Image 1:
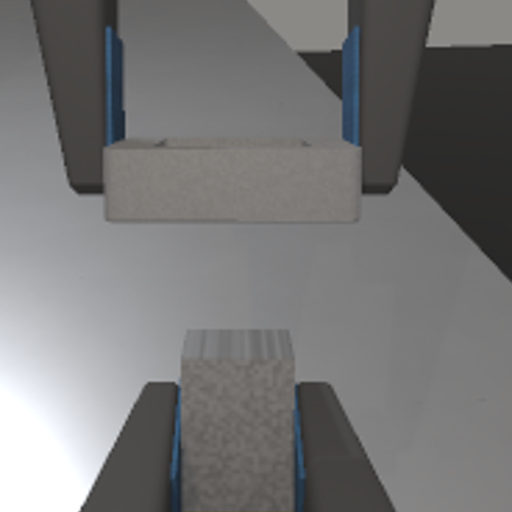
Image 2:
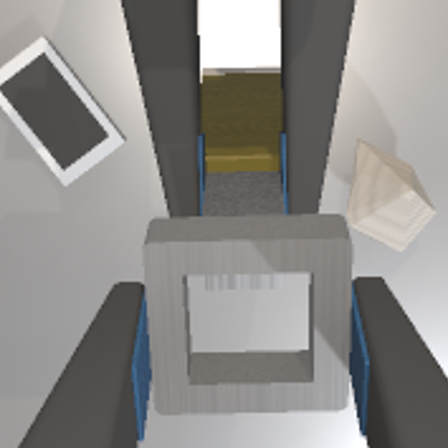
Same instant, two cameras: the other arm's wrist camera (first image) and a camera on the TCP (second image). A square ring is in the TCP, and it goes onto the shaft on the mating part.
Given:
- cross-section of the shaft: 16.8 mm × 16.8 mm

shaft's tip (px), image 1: (237, 343)
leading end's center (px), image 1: (233, 207)
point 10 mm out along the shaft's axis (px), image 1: (237, 280)
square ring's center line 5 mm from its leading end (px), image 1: (233, 173)
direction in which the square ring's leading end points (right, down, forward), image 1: [0.00, 0.98, 0.18]
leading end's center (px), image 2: (249, 300)
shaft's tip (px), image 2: (244, 253)
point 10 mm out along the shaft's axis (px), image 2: (244, 277)
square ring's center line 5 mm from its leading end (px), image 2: (249, 315)
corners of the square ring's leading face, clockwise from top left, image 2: (147, 217), (346, 212), (342, 377), (159, 381)
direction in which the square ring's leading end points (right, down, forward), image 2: [-0.01, -0.37, 0.93]
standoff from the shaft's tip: 0.0217 m
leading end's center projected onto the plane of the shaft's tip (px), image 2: (247, 245)
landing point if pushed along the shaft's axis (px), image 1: (233, 346)
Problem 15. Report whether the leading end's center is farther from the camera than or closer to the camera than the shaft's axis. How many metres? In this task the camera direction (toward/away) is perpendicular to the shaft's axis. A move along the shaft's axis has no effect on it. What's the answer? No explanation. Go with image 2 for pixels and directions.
0.0018 m closer
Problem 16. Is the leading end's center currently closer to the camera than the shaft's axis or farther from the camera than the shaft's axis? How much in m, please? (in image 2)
0.0018 m closer
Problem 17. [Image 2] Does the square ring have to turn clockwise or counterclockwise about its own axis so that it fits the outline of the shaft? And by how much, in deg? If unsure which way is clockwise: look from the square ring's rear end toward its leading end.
0°
